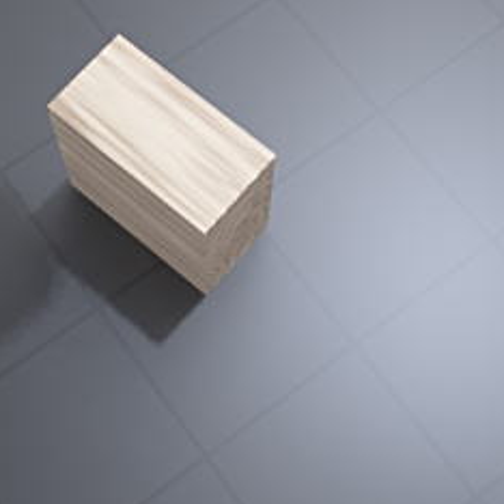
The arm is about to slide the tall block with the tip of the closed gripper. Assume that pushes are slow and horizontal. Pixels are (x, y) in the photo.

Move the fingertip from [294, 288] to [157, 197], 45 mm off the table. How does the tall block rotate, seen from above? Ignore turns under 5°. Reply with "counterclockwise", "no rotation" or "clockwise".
clockwise

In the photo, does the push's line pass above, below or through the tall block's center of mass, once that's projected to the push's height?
Below it
